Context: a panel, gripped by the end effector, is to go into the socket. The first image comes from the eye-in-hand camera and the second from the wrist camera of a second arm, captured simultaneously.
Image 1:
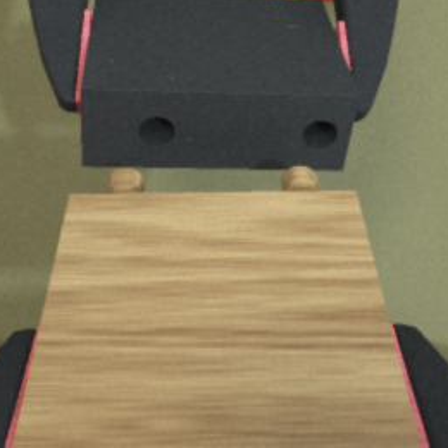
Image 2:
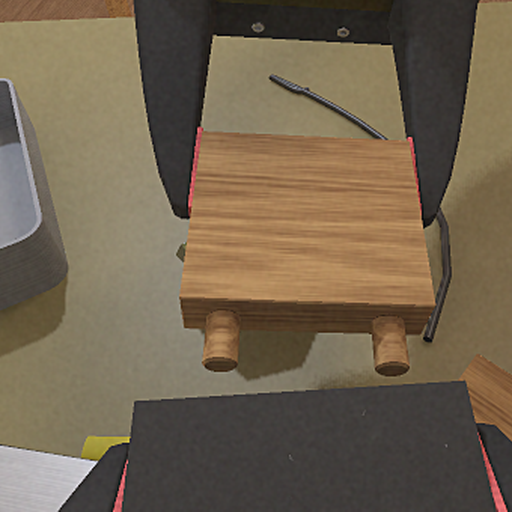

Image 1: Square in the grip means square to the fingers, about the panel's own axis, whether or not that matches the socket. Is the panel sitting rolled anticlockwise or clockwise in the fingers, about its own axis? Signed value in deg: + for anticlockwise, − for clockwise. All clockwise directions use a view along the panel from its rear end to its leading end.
0
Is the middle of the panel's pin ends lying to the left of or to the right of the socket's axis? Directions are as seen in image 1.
left
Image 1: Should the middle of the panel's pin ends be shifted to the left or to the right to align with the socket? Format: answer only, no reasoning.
right
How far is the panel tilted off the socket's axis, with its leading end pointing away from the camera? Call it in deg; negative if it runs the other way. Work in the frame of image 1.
0
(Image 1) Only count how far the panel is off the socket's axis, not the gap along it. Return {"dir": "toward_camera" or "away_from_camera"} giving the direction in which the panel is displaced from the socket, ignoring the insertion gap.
{"dir": "away_from_camera"}
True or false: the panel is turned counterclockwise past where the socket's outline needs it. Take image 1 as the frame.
True
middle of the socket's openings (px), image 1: (239,133)
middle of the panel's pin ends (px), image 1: (212,178)
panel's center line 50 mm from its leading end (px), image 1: (215,378)
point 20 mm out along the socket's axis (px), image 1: (247,191)
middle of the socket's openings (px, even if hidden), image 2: (278,412)
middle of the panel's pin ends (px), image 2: (306,368)
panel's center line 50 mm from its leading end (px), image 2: (304,196)
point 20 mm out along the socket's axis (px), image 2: (275,325)
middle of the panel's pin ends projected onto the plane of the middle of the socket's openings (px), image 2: (309,417)
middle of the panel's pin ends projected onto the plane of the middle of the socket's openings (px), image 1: (210,147)
